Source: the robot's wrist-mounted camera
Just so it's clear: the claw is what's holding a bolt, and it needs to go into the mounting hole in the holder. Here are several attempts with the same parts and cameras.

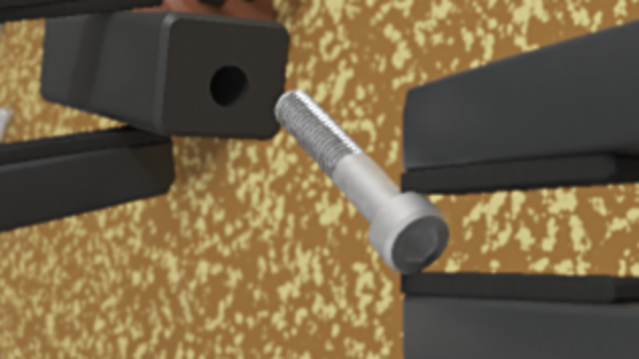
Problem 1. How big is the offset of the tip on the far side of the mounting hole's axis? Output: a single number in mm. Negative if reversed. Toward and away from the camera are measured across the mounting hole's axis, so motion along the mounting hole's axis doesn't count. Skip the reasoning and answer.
-0.9
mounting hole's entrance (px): (229, 86)
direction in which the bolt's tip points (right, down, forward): [-0.45, -0.53, 0.72]
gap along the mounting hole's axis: 17.1 mm

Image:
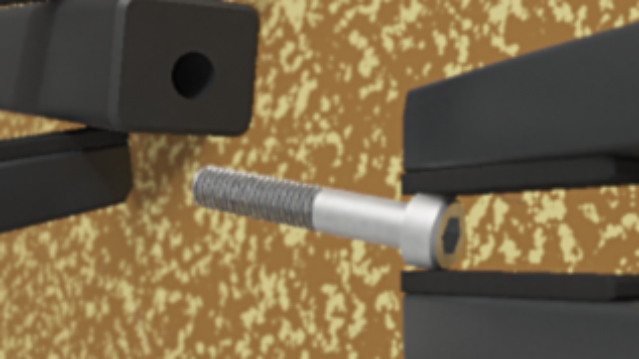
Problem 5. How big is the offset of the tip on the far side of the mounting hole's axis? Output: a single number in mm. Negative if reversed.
-0.8
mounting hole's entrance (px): (193, 75)
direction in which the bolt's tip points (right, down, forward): [-0.85, -0.19, 0.49]
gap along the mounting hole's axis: 7.7 mm

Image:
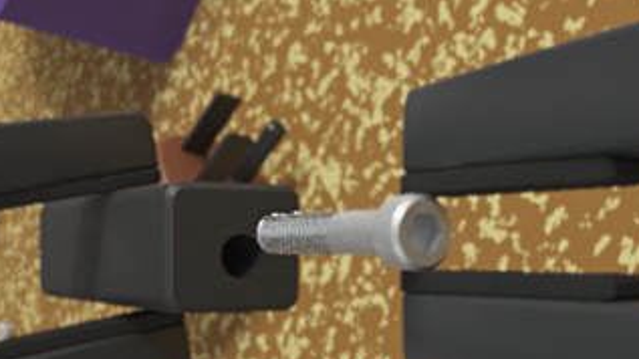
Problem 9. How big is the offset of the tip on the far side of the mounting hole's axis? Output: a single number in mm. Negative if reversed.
-0.1
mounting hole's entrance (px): (241, 256)
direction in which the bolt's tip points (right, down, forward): [-0.54, -0.01, 0.84]
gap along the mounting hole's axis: 7.6 mm

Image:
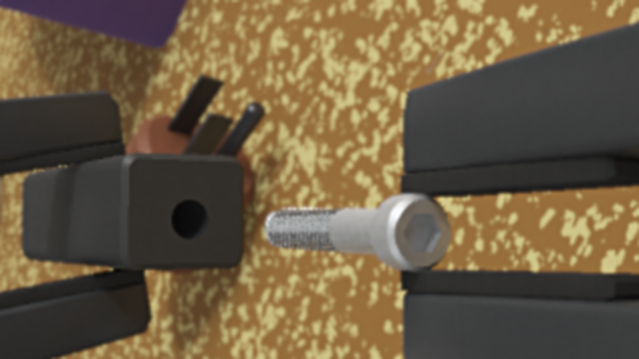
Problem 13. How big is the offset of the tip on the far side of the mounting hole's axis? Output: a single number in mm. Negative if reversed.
0.1
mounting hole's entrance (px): (189, 219)
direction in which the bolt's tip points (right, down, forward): [-0.50, -0.03, 0.86]
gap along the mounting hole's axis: 23.7 mm

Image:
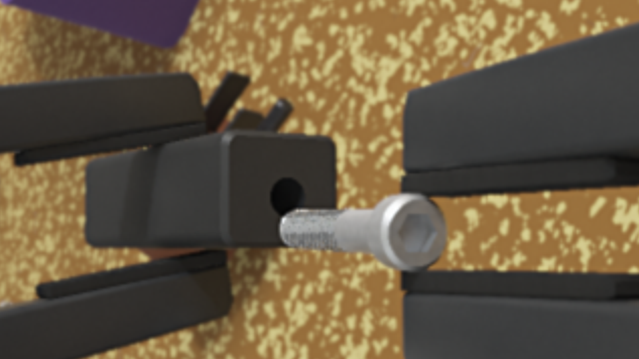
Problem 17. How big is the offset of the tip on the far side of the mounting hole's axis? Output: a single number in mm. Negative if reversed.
-8.8
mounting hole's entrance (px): (287, 197)
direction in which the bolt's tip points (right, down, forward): [-0.43, -0.03, 0.90]
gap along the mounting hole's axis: 17.2 mm

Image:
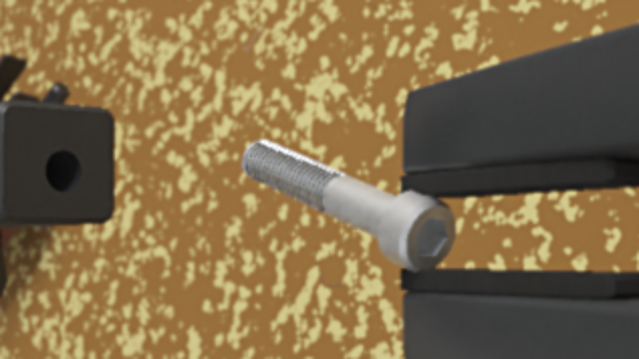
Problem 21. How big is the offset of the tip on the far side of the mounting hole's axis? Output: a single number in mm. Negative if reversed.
5.9
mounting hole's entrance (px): (63, 171)
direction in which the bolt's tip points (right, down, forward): [-0.61, -0.31, 0.73]
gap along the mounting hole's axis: 27.5 mm

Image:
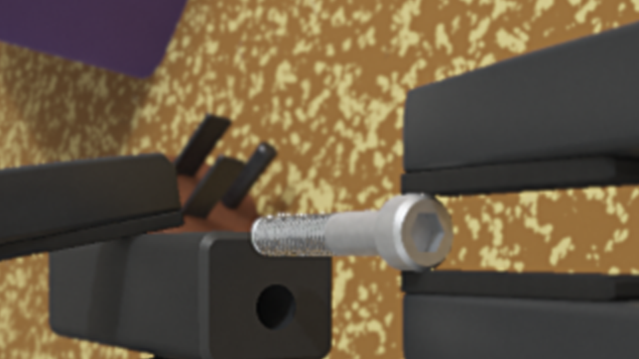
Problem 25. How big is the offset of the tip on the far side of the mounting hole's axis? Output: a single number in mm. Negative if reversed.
-3.0
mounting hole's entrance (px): (276, 307)
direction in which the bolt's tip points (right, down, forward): [-0.57, 0.00, 0.82]
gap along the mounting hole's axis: 3.2 mm
